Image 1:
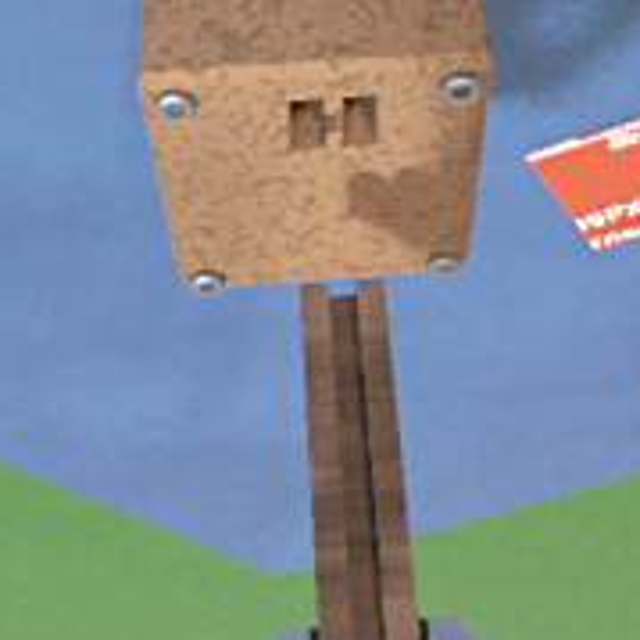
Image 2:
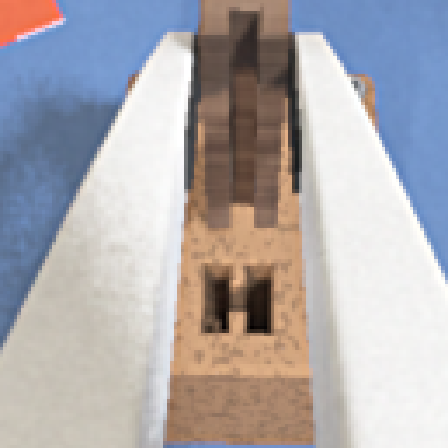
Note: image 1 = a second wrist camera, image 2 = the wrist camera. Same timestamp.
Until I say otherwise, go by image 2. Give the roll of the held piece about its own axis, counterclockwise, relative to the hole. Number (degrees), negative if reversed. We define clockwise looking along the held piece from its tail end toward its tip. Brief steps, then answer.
Across its tip, its midline runs from (211, 195) to (273, 196)
Matched to the hole, that would run from (211, 195) to (273, 196)
So it's rolled about 0°
Final answer: 0
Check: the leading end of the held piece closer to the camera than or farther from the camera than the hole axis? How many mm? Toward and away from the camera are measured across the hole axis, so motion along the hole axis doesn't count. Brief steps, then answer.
Image 2: tip at (242, 196), hole at (237, 296)
Image 1: tip at (341, 300), hole at (334, 126)
Let g be the gap along the axis, d the offset away from image 2's camera, and s the offset to the right in image 2
s ≈ 0.7 mm
In image 2 it looks 18.1 mm out along the axis: 0.33 g + 0.94 d = 18.1
In image 1 it looks 26.7 mm out along the axis: 0.82 g + 0.58 d - 0.02 s = 26.7
Solving: g = 25.2 mm, d = 10.4 mm
Final answer: 10.4 mm farther
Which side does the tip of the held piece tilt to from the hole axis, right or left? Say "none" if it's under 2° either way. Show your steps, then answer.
Tip at (242, 196)
50 mm back along its center line: (243, 64)
If it were straight, that would be at (243, 64)
The difference has a component of 0.0 px right
At about 6.44 px/mm, that's 0.0 / 6.44 = 0.0 mm
Its tail end leans asin(0.0 / 50) = 0° that way
Final answer: none
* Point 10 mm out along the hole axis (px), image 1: (338, 179)
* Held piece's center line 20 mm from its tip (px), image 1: (351, 425)
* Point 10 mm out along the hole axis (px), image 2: (237, 278)
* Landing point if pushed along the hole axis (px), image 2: (241, 246)
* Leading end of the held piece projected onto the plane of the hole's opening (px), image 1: (331, 162)
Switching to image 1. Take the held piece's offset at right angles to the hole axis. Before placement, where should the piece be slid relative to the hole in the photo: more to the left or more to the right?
It should be slid more to the right.
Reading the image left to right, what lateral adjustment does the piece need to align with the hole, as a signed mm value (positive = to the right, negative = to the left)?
+1.0 mm
